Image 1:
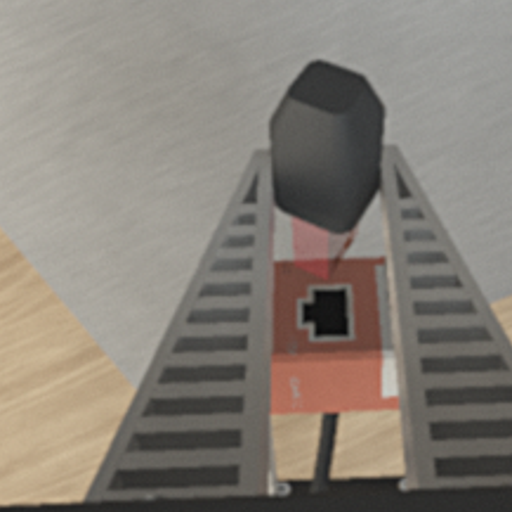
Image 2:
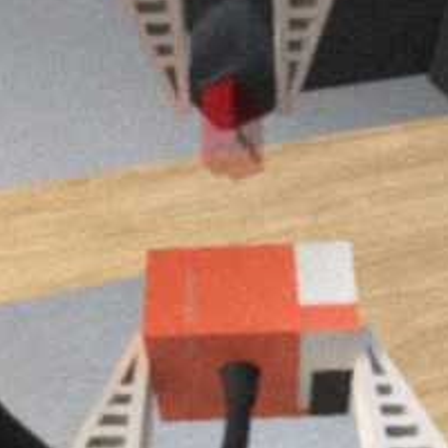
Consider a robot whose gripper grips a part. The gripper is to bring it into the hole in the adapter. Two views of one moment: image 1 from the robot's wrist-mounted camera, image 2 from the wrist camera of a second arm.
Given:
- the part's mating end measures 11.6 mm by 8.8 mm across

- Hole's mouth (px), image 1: (330, 312)
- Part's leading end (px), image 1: (327, 249)
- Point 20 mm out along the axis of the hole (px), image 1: (328, 243)
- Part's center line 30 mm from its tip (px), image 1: (327, 130)
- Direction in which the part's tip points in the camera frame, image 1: [-0.01, 0.66, 0.75]
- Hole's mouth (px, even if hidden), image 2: (237, 282)
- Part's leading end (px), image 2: (232, 160)
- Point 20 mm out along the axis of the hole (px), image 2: (235, 201)
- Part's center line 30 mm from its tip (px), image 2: (233, 48)
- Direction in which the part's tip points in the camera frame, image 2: [0.00, 0.88, -0.47]
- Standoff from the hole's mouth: 24.8 mm
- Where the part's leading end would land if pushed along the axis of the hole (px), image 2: (235, 260)
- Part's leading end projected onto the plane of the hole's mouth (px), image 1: (330, 336)
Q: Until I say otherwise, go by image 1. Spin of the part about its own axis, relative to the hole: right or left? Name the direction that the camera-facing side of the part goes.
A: Left
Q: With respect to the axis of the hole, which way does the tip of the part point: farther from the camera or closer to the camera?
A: Farther
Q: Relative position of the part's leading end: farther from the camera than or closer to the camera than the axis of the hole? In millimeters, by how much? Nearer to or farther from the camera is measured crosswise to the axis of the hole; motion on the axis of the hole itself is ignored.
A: Closer, 5.9 mm
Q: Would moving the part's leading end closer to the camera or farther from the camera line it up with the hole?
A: Farther
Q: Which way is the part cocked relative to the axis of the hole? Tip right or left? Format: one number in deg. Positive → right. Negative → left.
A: -1.4
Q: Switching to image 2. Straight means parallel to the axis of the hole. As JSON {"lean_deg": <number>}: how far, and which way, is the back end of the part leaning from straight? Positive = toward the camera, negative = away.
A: {"lean_deg": 6.2}
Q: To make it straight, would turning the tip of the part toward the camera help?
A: Yes
